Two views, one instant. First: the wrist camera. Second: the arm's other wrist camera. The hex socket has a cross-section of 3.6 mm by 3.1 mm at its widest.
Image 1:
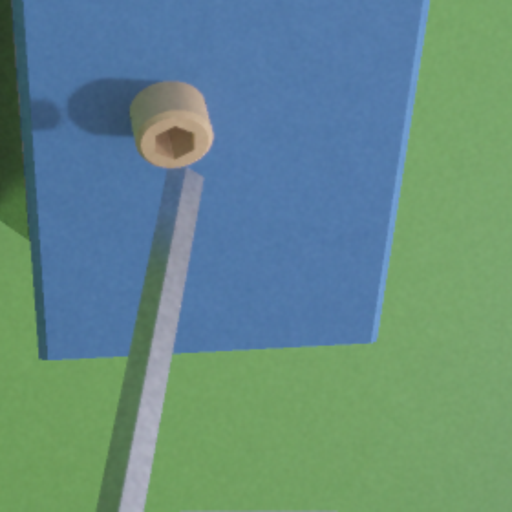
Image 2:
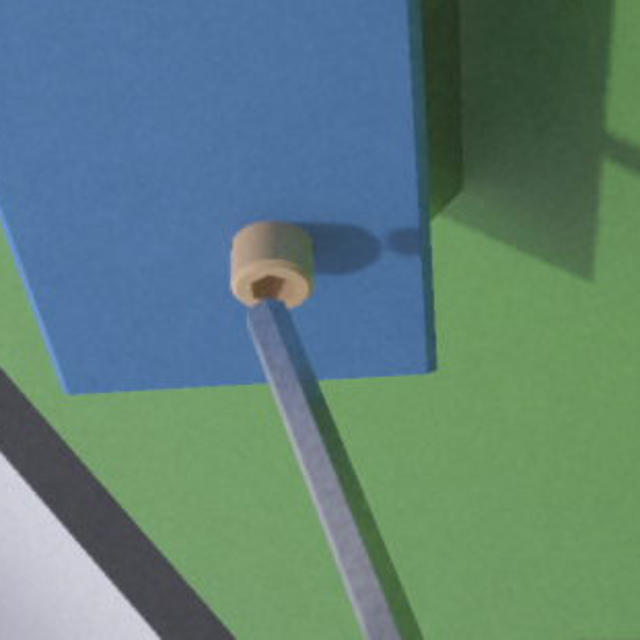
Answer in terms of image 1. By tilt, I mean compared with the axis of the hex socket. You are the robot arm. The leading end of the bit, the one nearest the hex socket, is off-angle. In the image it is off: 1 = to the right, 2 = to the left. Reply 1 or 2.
1
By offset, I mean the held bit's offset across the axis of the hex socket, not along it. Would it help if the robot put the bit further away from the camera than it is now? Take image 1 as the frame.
No
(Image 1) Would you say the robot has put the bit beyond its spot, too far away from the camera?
Yes
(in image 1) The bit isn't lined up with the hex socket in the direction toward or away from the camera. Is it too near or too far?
Too far
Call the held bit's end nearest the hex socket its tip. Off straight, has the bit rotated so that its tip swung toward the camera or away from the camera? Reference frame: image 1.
Toward the camera
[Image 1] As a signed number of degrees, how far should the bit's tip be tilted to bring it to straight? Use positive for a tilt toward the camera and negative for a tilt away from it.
-4°
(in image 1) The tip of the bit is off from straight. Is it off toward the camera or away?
toward
